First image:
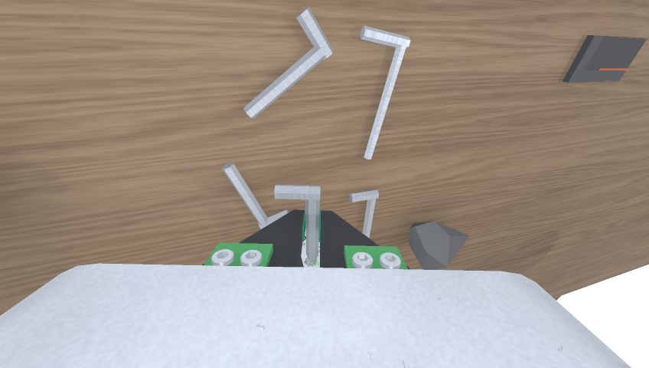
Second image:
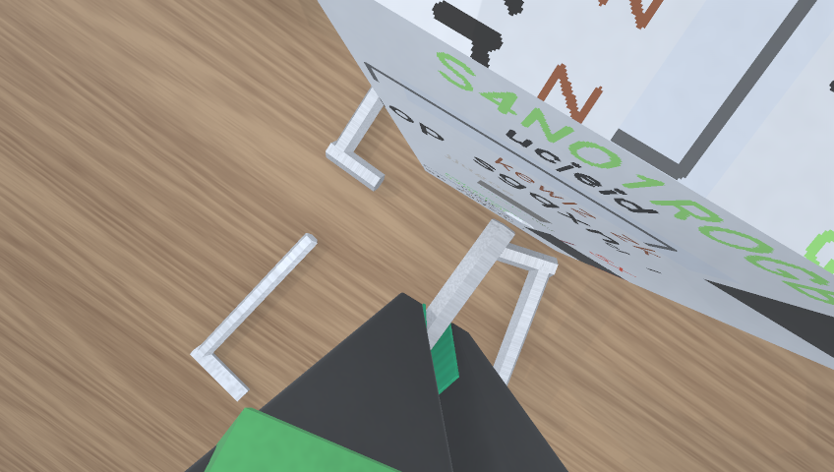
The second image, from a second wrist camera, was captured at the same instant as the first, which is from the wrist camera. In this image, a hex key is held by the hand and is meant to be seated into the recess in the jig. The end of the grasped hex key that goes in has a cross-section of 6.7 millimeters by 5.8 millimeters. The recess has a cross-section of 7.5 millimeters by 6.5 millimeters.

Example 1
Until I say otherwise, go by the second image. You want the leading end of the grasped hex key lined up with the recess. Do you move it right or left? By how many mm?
right, 1.4 mm

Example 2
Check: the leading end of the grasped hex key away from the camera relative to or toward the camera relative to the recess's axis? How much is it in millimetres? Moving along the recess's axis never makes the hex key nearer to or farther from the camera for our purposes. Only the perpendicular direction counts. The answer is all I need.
away, 0.2 mm

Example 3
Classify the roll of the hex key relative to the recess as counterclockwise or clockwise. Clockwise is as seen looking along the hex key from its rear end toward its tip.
clockwise

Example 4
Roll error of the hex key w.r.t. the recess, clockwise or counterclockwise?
clockwise

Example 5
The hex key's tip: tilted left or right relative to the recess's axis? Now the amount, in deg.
right, 2°

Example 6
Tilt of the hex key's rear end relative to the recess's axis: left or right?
left

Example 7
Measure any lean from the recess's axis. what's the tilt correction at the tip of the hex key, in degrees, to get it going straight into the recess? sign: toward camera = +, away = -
+5°

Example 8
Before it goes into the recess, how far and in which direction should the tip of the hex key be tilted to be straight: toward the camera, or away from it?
5° toward the camera
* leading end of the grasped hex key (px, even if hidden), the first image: (312, 255)
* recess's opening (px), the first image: (310, 260)
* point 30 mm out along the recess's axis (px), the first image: (305, 221)
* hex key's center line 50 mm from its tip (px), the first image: (312, 186)
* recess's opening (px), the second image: (517, 218)
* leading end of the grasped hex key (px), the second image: (504, 226)
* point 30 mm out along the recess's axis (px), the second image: (443, 329)
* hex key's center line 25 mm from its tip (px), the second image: (437, 317)
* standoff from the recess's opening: 2.8 mm
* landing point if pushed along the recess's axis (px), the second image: (511, 215)
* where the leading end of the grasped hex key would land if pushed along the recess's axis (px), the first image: (312, 258)
